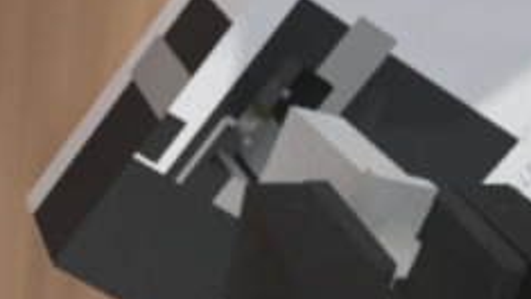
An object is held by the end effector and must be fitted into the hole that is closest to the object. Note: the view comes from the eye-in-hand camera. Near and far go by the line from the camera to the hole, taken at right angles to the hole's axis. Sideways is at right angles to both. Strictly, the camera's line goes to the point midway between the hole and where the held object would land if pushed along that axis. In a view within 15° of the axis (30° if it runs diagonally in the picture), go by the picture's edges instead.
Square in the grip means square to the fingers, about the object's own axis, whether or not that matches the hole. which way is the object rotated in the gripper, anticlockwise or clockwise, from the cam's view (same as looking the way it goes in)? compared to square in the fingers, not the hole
clockwise
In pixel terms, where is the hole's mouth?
(271, 123)
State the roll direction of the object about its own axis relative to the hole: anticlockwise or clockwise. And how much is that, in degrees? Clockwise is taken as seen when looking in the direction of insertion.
17° anticlockwise
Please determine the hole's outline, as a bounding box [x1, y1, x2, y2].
[207, 55, 336, 188]
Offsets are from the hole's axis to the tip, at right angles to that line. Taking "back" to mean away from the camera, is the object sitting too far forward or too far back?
too far back
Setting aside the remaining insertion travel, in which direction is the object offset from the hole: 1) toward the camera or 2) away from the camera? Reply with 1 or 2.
2
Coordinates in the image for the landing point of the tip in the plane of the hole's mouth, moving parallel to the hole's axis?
(271, 143)
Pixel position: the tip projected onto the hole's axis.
(290, 147)
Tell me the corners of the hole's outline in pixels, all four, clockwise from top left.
(289, 55), (336, 86), (254, 188), (207, 160)
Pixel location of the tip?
(290, 167)
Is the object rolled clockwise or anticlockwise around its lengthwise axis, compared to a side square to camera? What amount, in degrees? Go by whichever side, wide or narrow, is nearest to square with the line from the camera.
29° anticlockwise
